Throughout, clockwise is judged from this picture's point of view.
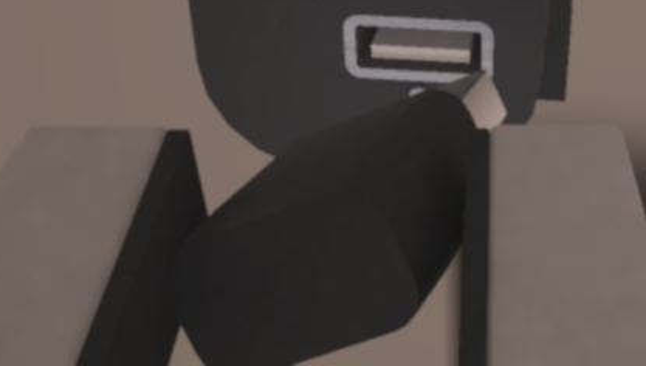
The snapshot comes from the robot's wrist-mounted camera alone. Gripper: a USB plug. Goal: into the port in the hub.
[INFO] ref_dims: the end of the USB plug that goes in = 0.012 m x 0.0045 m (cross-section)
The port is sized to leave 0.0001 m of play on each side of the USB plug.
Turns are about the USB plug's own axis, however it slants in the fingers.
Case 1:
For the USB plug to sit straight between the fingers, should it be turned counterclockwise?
No
